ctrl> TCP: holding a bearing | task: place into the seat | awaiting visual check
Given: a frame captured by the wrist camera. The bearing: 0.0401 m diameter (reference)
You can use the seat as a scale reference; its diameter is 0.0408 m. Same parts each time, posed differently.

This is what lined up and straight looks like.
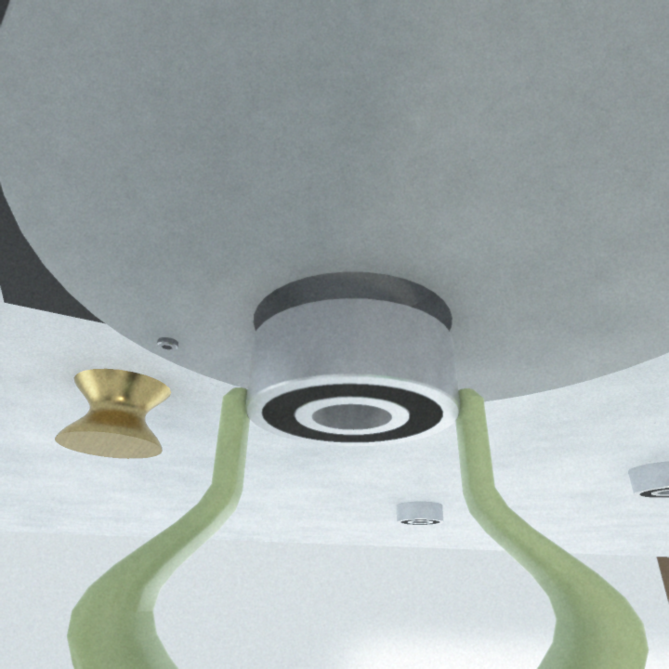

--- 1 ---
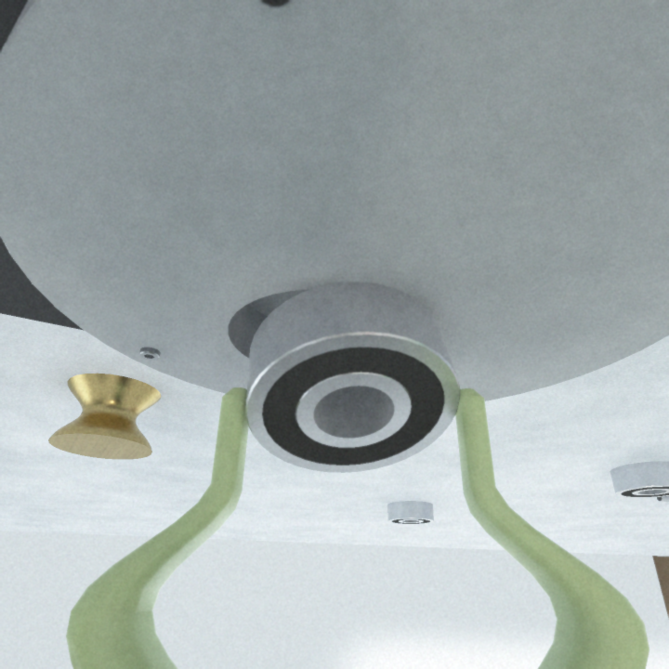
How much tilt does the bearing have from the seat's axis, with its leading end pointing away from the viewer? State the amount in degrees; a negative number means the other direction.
20
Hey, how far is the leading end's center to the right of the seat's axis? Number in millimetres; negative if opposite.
5.8
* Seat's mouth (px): (320, 339)
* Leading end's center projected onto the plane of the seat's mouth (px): (347, 329)

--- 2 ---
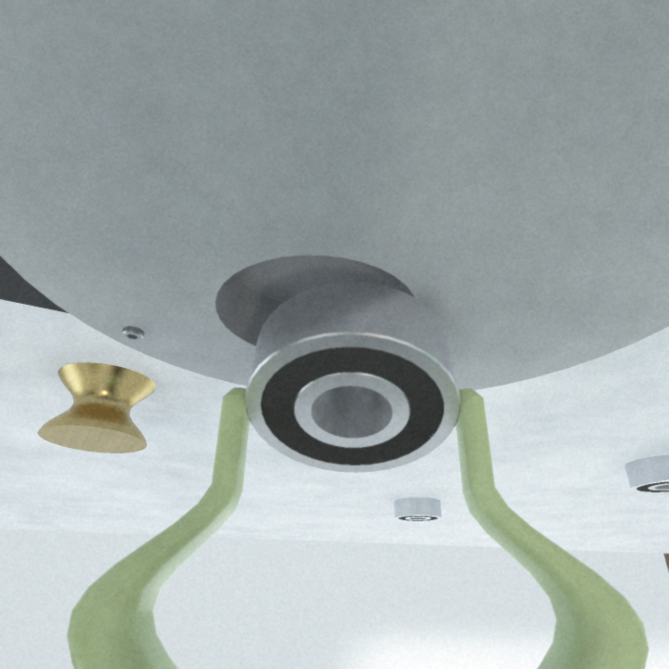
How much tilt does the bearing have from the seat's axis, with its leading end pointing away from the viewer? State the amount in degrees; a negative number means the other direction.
20
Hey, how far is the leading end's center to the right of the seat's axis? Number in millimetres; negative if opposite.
7.6
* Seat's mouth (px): (316, 315)
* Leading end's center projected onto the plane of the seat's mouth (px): (352, 330)

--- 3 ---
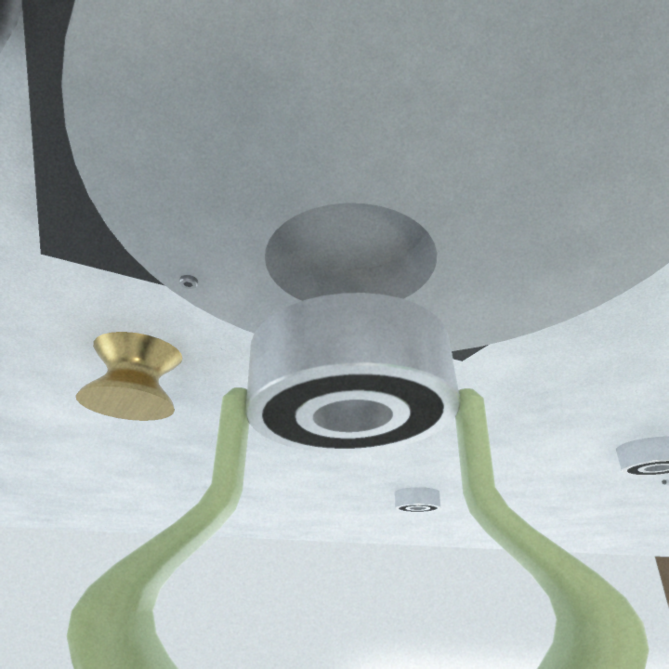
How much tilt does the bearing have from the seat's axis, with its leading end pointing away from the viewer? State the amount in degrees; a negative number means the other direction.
4
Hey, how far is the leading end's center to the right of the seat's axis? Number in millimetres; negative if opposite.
-0.1
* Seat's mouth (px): (350, 264)
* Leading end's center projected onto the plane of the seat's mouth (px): (349, 251)

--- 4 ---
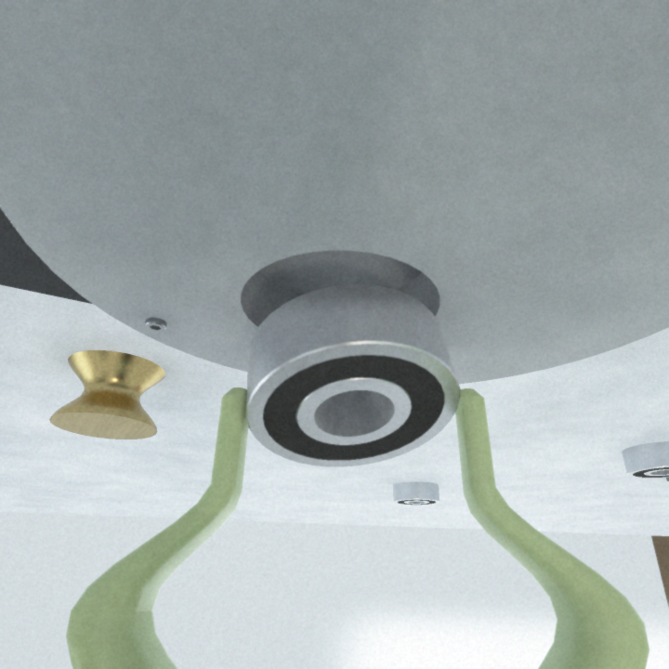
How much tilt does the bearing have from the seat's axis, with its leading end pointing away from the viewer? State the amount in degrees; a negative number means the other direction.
17
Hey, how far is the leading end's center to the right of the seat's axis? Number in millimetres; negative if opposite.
1.4
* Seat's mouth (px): (340, 308)
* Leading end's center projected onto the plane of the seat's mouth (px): (346, 318)

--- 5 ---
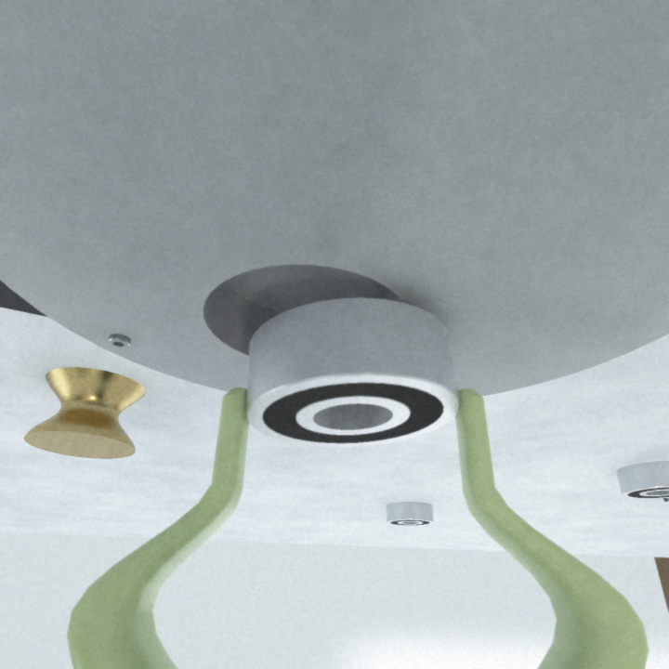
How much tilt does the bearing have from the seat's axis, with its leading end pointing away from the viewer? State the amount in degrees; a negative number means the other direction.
1
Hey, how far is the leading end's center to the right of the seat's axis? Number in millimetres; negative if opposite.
8.7
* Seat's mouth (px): (306, 324)
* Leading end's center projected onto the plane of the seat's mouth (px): (349, 333)

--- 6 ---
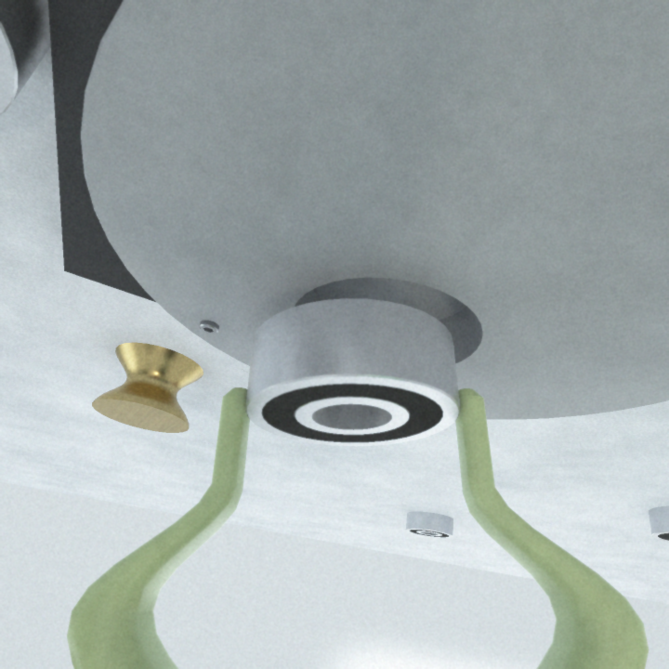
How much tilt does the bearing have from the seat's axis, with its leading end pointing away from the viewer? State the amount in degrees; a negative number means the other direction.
0
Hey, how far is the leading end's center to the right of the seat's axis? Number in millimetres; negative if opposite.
-6.2
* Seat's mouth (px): (384, 332)
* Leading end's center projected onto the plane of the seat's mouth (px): (356, 319)

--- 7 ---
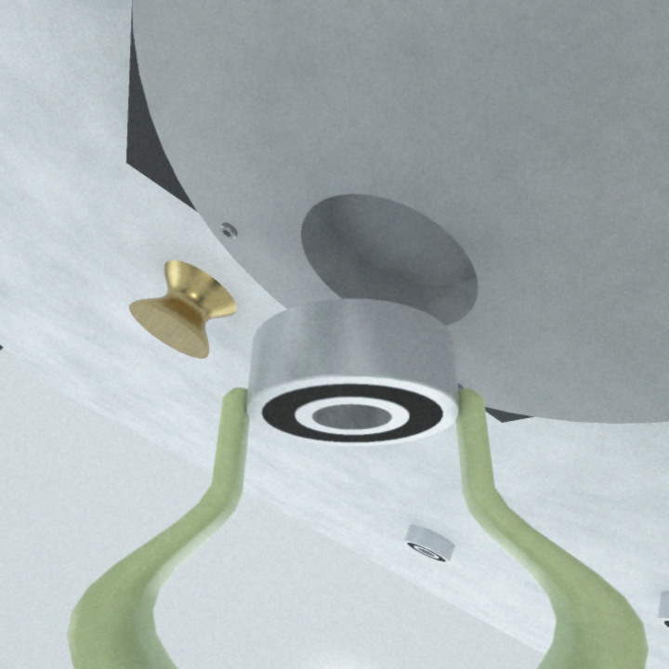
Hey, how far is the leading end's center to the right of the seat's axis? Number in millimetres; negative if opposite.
1.9
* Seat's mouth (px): (384, 269)
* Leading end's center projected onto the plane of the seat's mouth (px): (389, 279)
